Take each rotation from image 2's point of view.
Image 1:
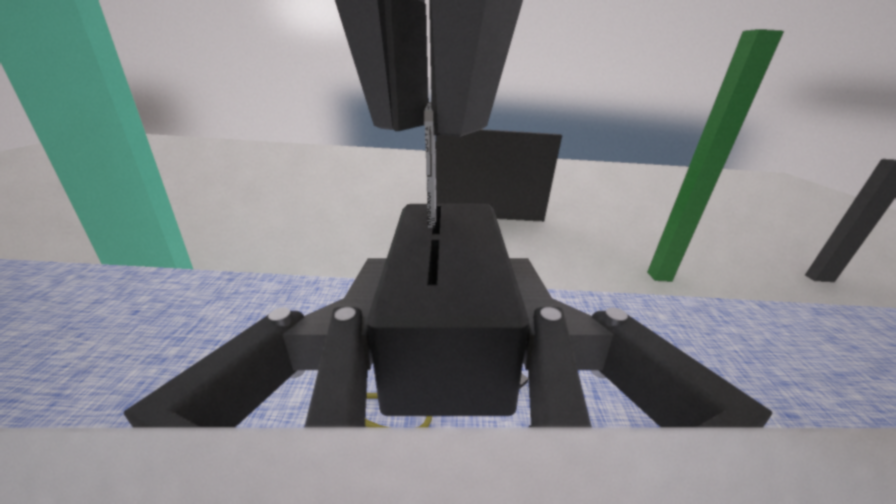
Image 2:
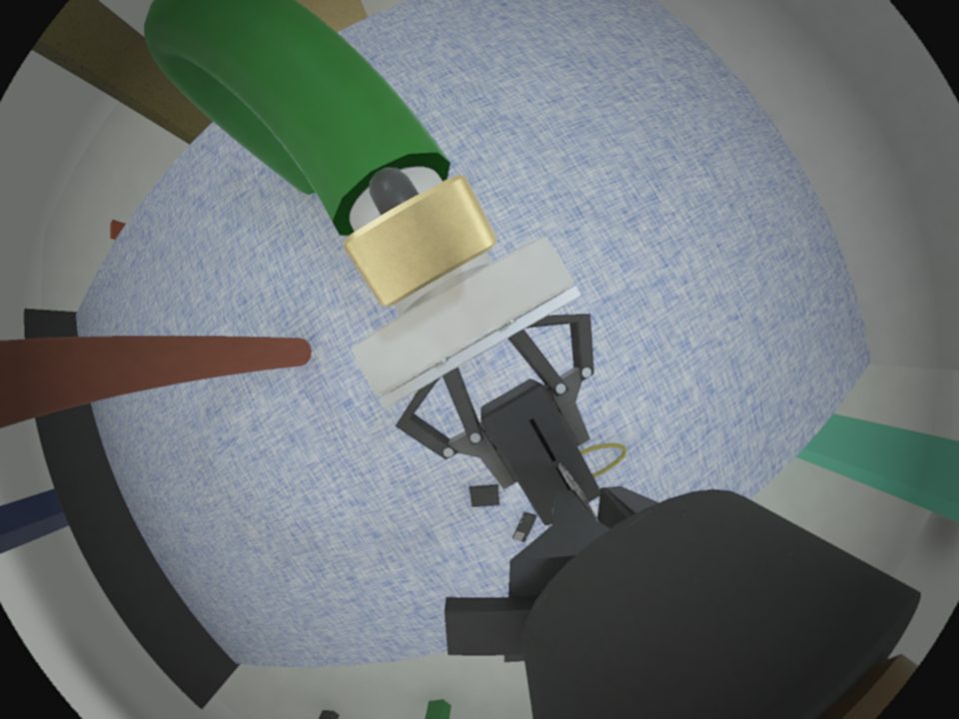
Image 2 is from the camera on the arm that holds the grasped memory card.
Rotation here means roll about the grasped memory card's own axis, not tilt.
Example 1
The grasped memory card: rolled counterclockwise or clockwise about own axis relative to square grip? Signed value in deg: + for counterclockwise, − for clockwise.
31

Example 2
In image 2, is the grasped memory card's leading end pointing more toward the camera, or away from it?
Away

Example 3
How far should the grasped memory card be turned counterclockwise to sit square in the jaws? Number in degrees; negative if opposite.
-31
